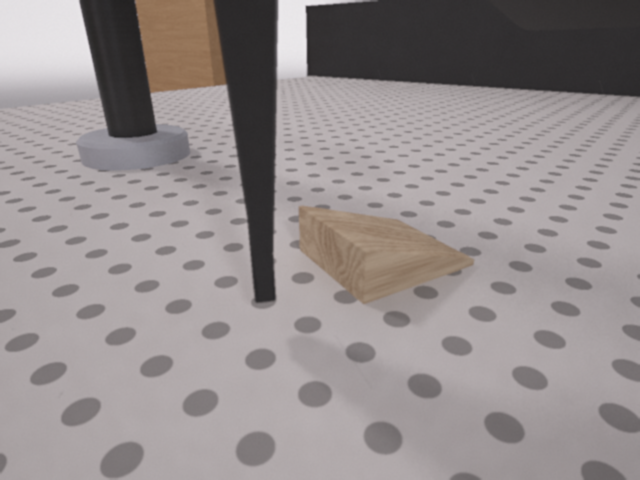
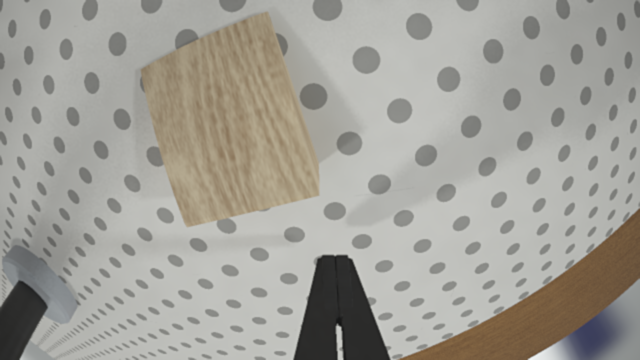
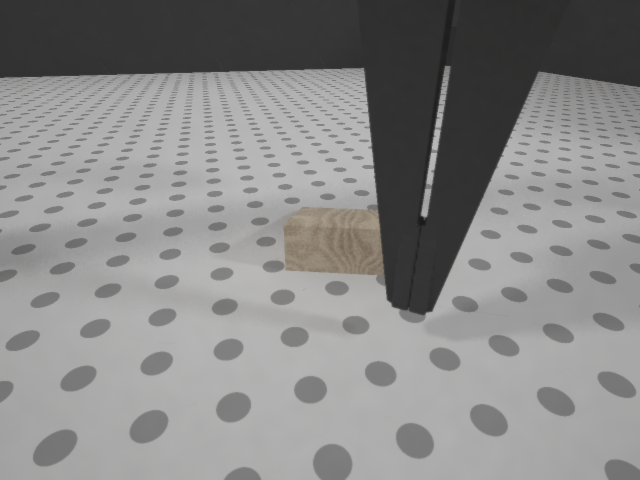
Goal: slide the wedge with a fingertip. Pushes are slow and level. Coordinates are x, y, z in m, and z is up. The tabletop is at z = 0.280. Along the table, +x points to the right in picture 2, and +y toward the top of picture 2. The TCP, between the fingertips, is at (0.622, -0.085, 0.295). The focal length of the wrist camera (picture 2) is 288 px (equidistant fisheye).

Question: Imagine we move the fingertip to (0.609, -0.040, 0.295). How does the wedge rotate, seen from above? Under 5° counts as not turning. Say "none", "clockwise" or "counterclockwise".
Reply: counterclockwise
